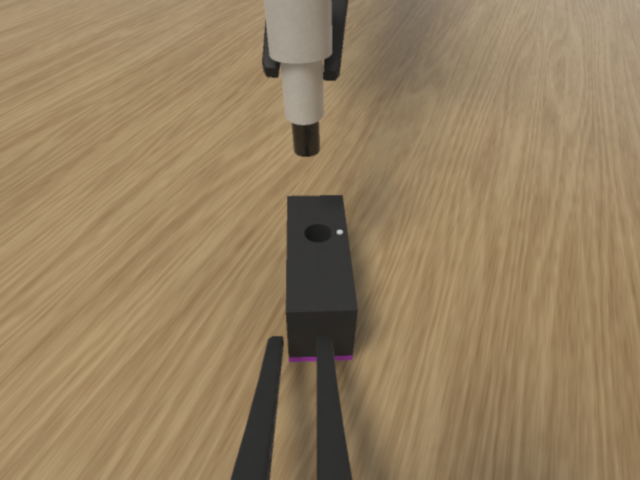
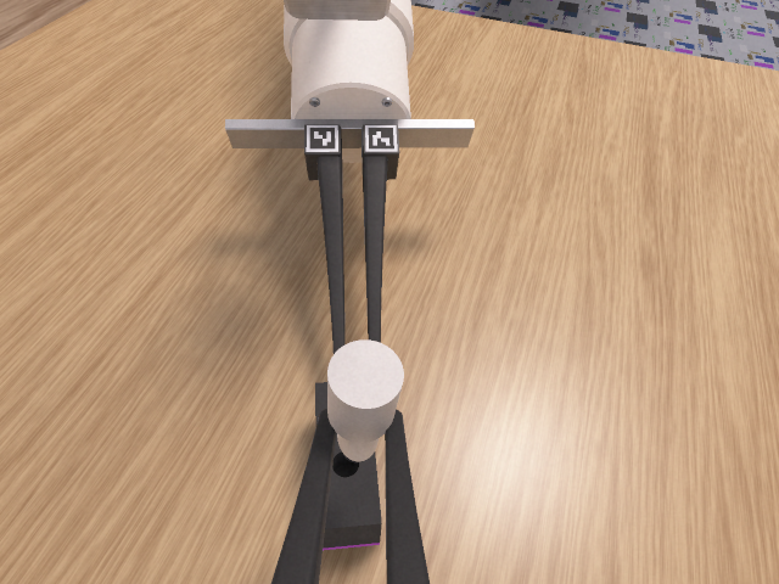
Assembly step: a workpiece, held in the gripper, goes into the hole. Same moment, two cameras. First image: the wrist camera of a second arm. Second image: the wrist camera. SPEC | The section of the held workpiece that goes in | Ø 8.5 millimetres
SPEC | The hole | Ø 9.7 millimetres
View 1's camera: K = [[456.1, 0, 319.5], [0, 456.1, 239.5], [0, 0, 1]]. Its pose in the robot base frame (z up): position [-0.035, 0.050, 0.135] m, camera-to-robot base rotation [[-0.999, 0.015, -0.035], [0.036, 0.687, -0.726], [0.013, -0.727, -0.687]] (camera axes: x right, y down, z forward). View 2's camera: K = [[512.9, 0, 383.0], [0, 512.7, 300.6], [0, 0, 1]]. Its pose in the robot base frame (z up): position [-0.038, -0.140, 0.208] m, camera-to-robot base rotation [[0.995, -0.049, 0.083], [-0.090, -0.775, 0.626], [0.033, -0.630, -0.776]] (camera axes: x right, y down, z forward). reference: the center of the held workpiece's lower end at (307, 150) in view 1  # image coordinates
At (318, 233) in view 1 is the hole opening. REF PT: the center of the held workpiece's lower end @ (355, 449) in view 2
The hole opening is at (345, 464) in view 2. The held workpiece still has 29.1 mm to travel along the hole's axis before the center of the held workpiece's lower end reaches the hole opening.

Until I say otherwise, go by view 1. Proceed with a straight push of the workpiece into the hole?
Not yet. Swing the workpiece's tail end 3 deg right and 4 deg towards the camera, pivoting on its leading end. Shift the workpiece 3.7 mm right and 7.0 mm towards the camera. Then guide it straight in.
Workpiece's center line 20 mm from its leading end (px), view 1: (303, 89)
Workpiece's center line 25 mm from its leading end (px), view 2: (360, 418)
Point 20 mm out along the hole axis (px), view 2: (344, 440)
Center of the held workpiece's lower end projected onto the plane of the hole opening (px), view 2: (356, 482)
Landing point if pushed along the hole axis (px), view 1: (307, 219)
